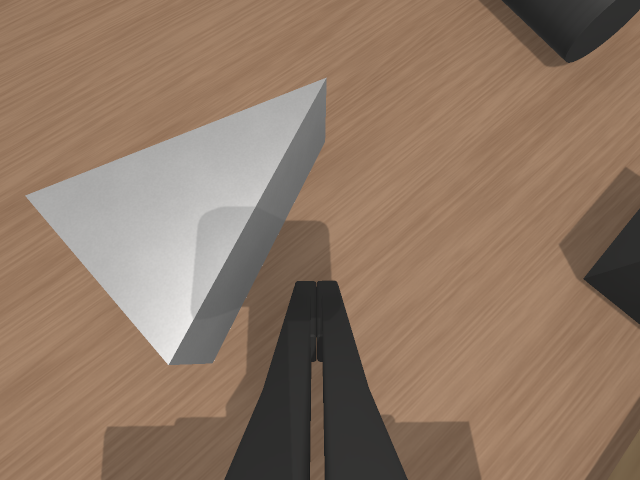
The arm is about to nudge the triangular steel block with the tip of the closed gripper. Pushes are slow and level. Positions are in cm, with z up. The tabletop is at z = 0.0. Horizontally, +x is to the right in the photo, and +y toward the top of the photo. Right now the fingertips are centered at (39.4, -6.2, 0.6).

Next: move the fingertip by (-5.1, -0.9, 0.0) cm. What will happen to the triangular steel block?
It slides, and turns clockwise by about 25° (seen from above).

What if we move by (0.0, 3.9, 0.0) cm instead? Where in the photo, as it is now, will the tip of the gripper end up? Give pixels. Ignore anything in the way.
(316, 205)
